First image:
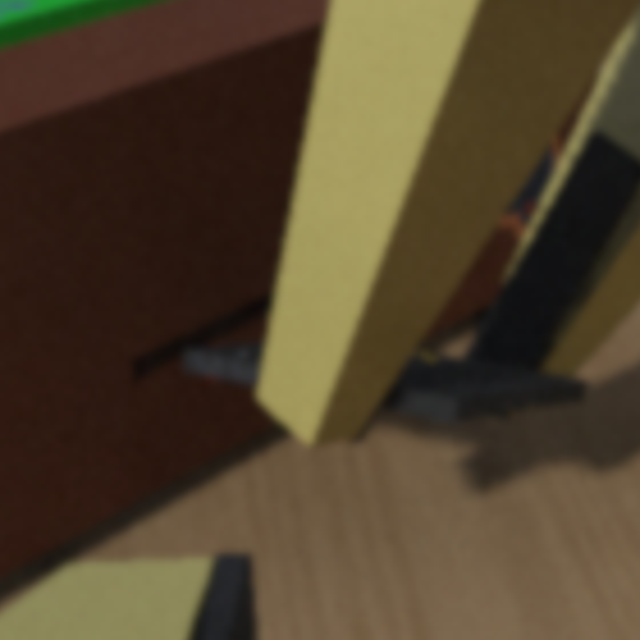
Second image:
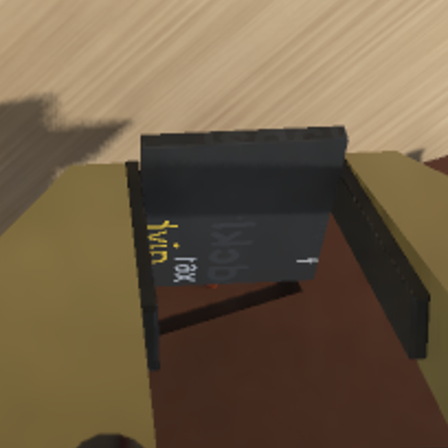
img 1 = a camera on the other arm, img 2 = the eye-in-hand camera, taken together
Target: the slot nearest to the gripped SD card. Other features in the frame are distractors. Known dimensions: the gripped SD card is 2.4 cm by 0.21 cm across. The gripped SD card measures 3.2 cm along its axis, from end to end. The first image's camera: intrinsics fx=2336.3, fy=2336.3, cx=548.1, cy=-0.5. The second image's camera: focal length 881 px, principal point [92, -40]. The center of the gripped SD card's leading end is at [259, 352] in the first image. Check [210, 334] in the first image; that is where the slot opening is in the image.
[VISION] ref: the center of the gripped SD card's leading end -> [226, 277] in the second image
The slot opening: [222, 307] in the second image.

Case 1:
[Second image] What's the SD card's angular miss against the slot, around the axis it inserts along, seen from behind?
15 degrees clockwise
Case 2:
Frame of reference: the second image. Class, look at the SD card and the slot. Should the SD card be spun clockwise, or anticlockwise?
anticlockwise
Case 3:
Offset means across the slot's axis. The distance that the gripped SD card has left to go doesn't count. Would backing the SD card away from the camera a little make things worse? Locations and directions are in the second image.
Yes
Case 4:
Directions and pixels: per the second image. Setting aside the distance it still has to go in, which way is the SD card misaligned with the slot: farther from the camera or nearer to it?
Farther
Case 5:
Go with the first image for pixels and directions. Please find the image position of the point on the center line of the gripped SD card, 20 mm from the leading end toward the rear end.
[420, 381]
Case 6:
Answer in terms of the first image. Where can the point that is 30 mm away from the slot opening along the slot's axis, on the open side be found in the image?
[450, 377]
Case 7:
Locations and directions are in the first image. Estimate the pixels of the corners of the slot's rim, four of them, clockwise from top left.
[131, 360], [281, 287], [283, 309], [133, 384]
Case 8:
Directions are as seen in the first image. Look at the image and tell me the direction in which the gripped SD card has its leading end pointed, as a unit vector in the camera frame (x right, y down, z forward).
[-0.85, -0.07, 0.52]
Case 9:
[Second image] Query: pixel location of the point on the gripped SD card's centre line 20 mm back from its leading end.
[236, 195]
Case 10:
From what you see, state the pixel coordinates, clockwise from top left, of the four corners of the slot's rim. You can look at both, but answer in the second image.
[139, 323], [295, 276], [303, 291], [145, 340]
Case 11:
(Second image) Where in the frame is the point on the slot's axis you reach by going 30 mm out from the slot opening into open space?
[236, 186]
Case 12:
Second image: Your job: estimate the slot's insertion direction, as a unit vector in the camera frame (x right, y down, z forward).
[0.04, 0.75, 0.66]
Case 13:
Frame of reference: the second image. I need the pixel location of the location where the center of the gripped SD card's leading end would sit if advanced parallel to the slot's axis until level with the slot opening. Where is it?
[223, 301]
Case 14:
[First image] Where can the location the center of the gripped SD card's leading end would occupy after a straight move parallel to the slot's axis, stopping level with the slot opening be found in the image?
[207, 342]
